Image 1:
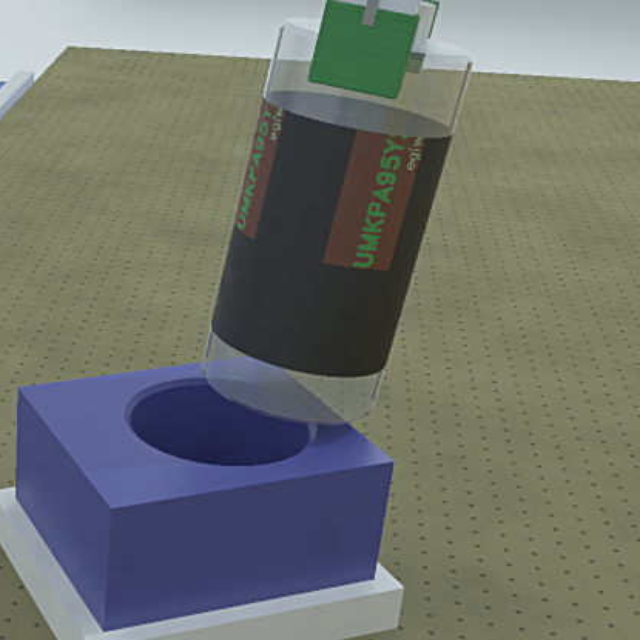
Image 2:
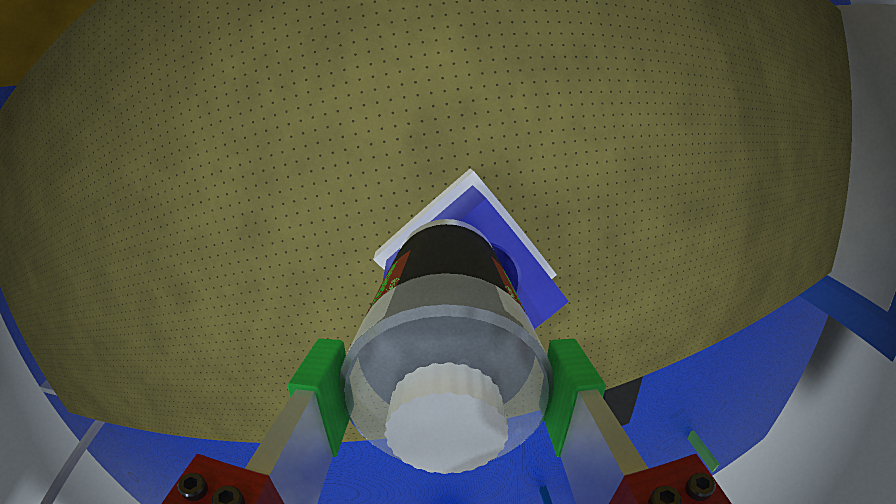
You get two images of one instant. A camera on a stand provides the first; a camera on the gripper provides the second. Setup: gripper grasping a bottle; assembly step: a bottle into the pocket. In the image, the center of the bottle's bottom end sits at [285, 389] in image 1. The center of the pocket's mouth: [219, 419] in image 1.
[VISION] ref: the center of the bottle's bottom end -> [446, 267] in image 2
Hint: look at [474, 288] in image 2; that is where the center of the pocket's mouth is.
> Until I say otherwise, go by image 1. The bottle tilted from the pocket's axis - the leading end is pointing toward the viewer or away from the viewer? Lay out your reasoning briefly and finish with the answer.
Leading end at [285, 389]
50 mm back along its center line: [320, 254]
If it were straight, that would be at [302, 255]
The difference has a component of 4.2 px away from the viewer
At about 1.03 px/mm, that's 4.2 / 1.03 = 4.1 mm
Its rear end leans asin(4.1 / 50) = 5° that way, so its leading end points toward the viewer
=> toward
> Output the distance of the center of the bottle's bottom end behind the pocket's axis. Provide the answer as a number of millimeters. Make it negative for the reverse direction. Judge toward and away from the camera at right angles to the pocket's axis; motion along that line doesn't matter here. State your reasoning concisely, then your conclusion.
Image 1: leading end at [285, 389], pocket at [219, 419]
Image 2: leading end at [446, 267], pocket at [474, 288]
Let g be the gap along the axis, d the offset away from image 1's camera, and s the offset to the right in image 1
s ≈ 21.1 mm
In image 1 it looks 12.6 mm out along the axis: 0.89 g + 0.46 d - 0.01 s = 12.6
In image 2 it looks -11.2 mm across the axis (right is positive): -0.98 d + 0.19 s = -11.2
Solving: g = 6.4 mm, d = 15.5 mm
=> 15.5
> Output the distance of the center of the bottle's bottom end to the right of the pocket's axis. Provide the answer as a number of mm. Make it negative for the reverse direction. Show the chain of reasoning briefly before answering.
Leading end at [285, 389], pocket at [219, 419]
Gap along the axis ≈ 6.6 mm
Pushed straight in, it lands at [283, 406]
Its miss has a component of 62.0 px to the right
Scale that way ≈ 2.93 px/mm
Offset = 62.0 / 2.93 = 21.2 mm
=> 21.2
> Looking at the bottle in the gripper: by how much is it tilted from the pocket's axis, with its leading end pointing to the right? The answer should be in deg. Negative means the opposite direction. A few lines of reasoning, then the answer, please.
Leading end at [285, 389]
50 mm back along its center line: [320, 254]
If it were straight, that would be at [302, 255]
The difference has a component of 18.4 px to the right
At about 3.08 px/mm, that's 18.4 / 3.08 = 6.0 mm
Its rear end leans asin(6.0 / 50) = 7° that way, so its leading end points to the left
=> -7
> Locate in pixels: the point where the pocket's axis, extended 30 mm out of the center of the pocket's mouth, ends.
[227, 340]
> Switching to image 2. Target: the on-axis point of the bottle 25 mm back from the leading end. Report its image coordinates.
[446, 282]
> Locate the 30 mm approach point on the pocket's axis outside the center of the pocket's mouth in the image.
[483, 311]
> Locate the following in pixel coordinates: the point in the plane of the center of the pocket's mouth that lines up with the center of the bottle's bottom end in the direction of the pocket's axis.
[445, 263]
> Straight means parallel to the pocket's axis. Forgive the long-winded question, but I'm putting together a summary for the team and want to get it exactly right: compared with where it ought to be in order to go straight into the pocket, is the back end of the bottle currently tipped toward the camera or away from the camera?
Toward
